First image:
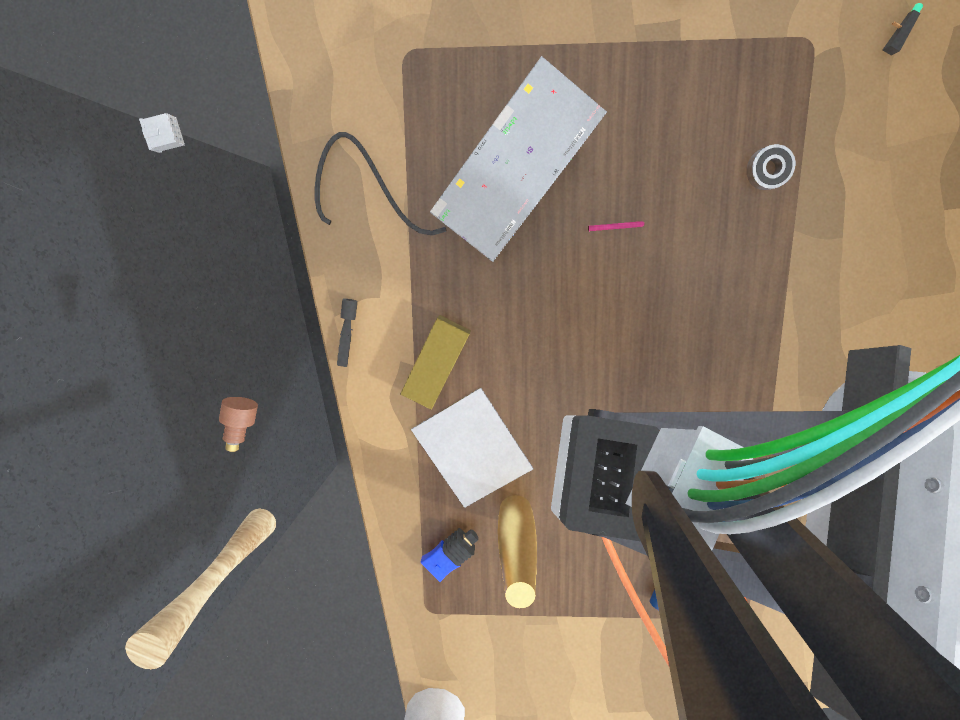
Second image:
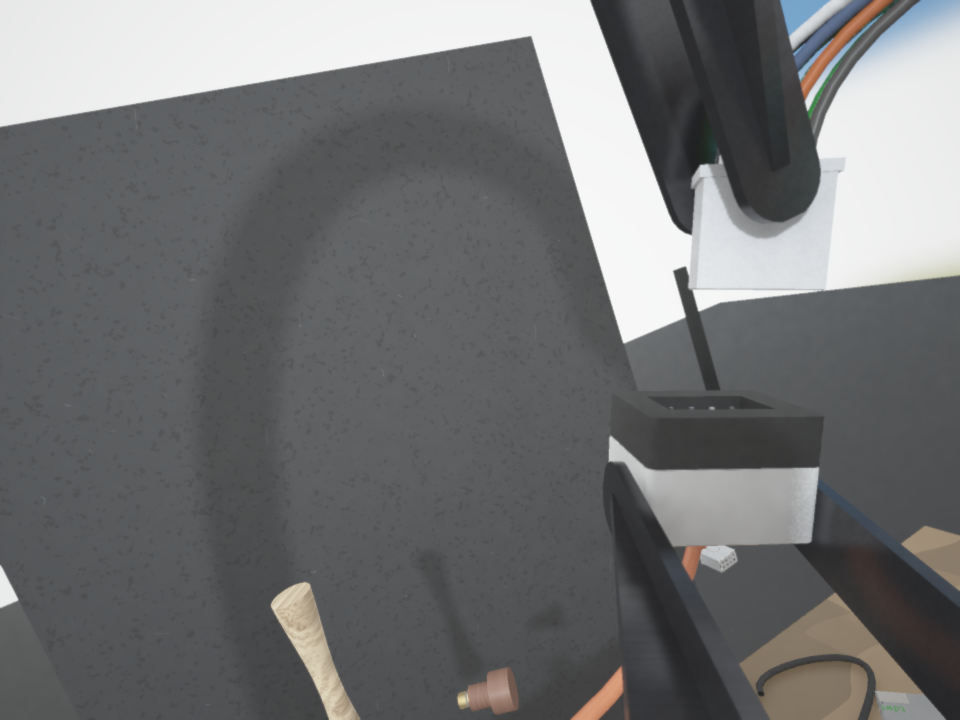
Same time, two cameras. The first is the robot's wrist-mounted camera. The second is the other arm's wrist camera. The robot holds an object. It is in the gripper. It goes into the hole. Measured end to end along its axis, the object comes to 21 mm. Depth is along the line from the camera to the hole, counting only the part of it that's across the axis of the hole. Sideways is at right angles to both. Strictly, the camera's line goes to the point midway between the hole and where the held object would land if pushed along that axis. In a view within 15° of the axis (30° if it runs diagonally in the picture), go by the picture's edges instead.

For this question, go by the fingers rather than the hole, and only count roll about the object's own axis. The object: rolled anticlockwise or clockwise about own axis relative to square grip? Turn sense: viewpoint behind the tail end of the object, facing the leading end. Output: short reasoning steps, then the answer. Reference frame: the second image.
Across its leading end, its midline runs from (692, 289) to (813, 290)
Square in the fingers, that would run from (701, 289) to (798, 290)
So it's rolled about 26° clockwise
Final answer: clockwise
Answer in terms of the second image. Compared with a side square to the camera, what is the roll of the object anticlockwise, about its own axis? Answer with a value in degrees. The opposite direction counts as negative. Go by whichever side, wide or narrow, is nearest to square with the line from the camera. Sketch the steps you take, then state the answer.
Across its leading end, its midline runs from (692, 289) to (813, 290)
Square to the camera, that would run from (691, 289) to (816, 290)
So it's rolled about 13° anticlockwise
Final answer: 13
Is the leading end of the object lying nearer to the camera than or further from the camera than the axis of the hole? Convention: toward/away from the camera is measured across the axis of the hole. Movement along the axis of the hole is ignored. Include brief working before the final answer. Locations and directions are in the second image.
The second image: leading end at (750, 290), hole at (707, 402)
The first image: leading end at (663, 476), hole at (613, 477)
Let g be the gap along the axis, d the offset away from the second image's camera, and s the offset to the right in the second image
s ≈ 5.9 mm
In the second image it looks 21.0 mm out along the axis: 0.98 g + 0.2 d - 0.01 s = 21.0
In the first image it looks 10.4 mm out along the axis: 0.3 g - 0.92 d + 0.26 s = 10.4
Solving: g = 22.0 mm, d = -2.5 mm
Final answer: nearer
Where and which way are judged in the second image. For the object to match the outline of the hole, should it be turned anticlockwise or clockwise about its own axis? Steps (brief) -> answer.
Across its leading end, its midline runs from (692, 289) to (813, 290)
Matched to the hole, that would run from (697, 289) to (803, 290)
So it's rolled about 19° clockwise
Final answer: anticlockwise
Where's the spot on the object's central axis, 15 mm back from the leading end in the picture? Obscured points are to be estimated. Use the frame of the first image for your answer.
(692, 484)
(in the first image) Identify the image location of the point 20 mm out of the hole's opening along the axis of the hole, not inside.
(637, 488)
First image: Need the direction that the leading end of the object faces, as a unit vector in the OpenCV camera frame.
[-0.03, 0.11, 0.99]
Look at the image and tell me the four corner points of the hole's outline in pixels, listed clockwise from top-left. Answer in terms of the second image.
(646, 396), (740, 395), (775, 408), (669, 409)
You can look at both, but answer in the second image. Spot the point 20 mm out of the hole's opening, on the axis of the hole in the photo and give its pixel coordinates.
(714, 300)
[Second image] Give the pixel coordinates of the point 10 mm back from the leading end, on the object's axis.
(755, 233)
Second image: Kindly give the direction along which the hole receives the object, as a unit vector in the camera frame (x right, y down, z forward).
[0.00, 0.99, 0.14]
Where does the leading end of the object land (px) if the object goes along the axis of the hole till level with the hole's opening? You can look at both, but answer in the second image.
(741, 408)
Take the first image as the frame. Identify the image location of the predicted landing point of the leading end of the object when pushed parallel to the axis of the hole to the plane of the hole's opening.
(632, 466)
